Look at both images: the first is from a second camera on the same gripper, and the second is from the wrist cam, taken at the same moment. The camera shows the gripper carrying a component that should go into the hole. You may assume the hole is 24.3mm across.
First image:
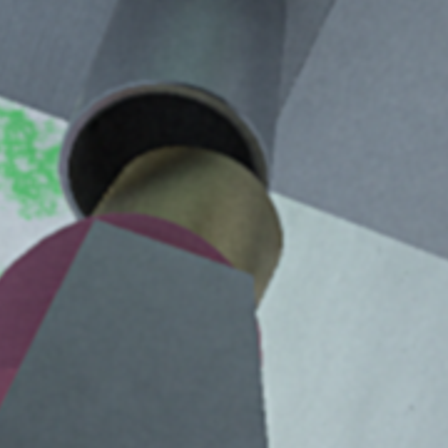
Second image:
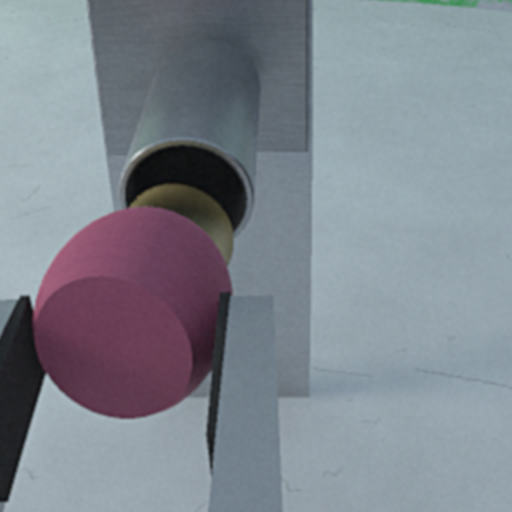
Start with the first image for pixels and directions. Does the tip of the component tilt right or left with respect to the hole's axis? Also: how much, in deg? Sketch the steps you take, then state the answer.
Tip at [198, 222]
10 mm back along its center line: [173, 265]
If it were straight, that would be at [190, 265]
The difference has a component of 17.4 px left
At about 8.11 px/mm, that's 17.4 / 8.11 = 2.1 mm
Its back end leans asin(2.1 / 10) = 12° that way, so its tip points right
So: 12° right
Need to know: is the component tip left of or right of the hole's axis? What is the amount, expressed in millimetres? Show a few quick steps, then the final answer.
Tip at [198, 222], hole at [163, 178]
Gap along the axis ≈ 5.0 mm
Pushed straight in, it lands at [201, 202]
Its miss has a component of 42.6 px right
Scale that way ≈ 7.57 px/mm
Offset = 42.6 / 7.57 = 5.6 mm
So: 5.6 mm right
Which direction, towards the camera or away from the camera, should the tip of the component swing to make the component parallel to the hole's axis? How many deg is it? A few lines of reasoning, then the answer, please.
If it were straight, the component would be seen about 33° from end-on
It's seen about 38° from end-on
Its back end leans 38 - 33 = 5° away from the camera, so its tip points towards the camera
So: 5° away
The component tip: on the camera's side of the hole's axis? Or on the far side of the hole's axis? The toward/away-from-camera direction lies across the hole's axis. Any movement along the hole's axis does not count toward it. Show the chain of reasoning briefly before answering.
The first image: tip at [198, 222], hole at [163, 178]
The second image: tip at [178, 236], hole at [185, 199]
Let g be the gap along the axis, d the offset away from the first image's camera, and s the offset to the right in the first image
s ≈ 5.6 mm
In the first image it looks 4.5 mm out along the axis: 0.51 g + 0.86 d - 0.03 s = 4.5
In the second image it looks 0.0 mm across the axis (right is positive): -0.91 d + 0.41 s = 0.0
Solving: g = 4.9 mm, d = 2.5 mm
So: Far side
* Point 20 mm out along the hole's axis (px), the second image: [175, 254]
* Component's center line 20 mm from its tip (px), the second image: [154, 278]
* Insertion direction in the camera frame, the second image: [0.02, -0.61, 0.79]
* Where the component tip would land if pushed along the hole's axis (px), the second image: [181, 223]
